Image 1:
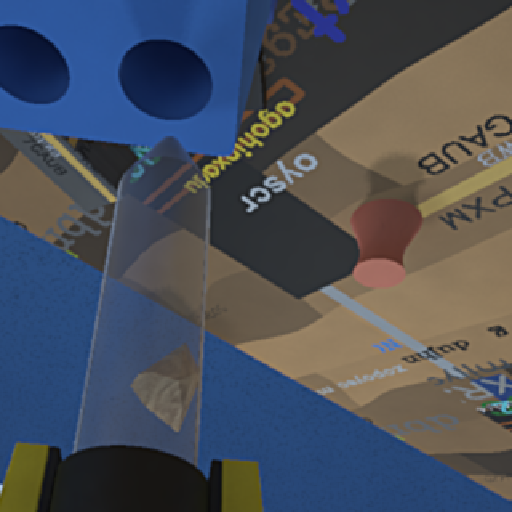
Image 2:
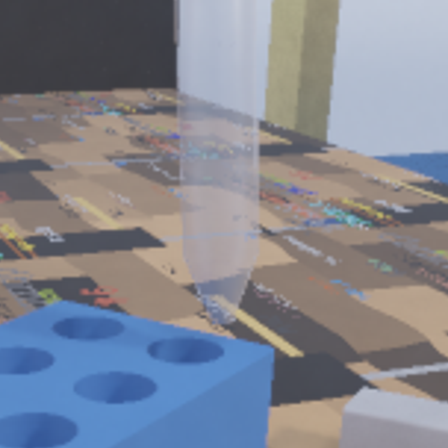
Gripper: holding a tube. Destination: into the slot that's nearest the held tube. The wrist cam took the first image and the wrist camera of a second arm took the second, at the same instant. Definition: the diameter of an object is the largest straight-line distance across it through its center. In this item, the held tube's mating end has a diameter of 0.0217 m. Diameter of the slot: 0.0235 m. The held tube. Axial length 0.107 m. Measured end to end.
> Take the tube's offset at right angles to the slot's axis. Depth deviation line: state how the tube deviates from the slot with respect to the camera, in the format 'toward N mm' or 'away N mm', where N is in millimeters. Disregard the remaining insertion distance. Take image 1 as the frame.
away 9.3 mm
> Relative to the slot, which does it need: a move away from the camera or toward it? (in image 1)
toward
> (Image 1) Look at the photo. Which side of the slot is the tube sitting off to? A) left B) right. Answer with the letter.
B
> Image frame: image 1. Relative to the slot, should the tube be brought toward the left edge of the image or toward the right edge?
It should be brought toward the left edge.
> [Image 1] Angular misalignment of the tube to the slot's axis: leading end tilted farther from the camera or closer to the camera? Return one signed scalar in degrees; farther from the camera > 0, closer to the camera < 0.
13
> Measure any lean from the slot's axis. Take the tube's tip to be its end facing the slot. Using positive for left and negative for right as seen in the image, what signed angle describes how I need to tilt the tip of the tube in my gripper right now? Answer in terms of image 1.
-6°
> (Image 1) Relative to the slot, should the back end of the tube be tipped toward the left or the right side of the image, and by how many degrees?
Toward the left side, 6 degrees
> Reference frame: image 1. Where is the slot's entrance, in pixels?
(165, 82)
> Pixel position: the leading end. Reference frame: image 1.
(169, 145)
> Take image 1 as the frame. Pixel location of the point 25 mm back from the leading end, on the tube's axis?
(162, 211)
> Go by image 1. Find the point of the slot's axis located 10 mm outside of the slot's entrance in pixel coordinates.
(155, 112)
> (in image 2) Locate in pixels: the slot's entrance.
(185, 350)
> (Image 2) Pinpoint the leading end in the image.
(222, 323)
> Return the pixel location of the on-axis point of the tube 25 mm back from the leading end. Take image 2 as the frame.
(220, 234)
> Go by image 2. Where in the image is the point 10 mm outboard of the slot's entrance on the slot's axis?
(186, 318)
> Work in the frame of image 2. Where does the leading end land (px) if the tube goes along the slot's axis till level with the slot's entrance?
(220, 354)
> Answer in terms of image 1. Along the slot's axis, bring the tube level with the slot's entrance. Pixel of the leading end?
(178, 118)
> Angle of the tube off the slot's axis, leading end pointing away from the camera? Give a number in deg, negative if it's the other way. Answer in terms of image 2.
-14
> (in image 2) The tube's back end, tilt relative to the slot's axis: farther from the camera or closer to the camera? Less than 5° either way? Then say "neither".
farther
